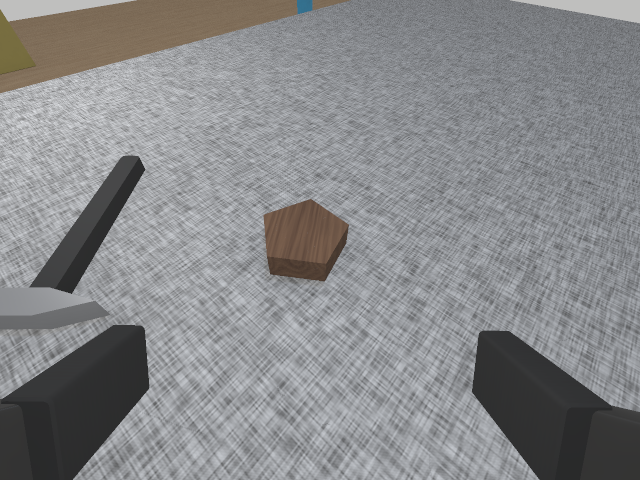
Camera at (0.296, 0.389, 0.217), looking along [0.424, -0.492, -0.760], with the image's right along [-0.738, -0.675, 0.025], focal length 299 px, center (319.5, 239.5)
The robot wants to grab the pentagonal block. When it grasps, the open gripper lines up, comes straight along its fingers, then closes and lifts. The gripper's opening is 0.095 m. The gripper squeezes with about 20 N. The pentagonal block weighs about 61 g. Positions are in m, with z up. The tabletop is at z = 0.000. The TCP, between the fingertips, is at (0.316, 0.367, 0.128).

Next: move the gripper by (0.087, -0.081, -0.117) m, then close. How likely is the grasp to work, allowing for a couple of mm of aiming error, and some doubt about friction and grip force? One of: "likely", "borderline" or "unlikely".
likely

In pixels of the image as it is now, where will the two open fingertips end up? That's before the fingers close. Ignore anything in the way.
(245, 263) and (358, 265)

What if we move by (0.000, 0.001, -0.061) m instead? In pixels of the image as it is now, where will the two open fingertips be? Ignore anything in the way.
(201, 408) and (415, 411)

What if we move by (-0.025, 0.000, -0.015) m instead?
(211, 436) and (535, 439)

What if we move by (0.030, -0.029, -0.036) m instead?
(206, 293) and (407, 297)

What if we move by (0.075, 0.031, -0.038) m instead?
(33, 322) and (249, 325)

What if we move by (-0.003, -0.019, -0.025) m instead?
(227, 349) and (475, 353)

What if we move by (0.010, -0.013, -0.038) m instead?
(201, 350) and (426, 353)

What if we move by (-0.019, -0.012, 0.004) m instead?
(218, 369) and (566, 373)
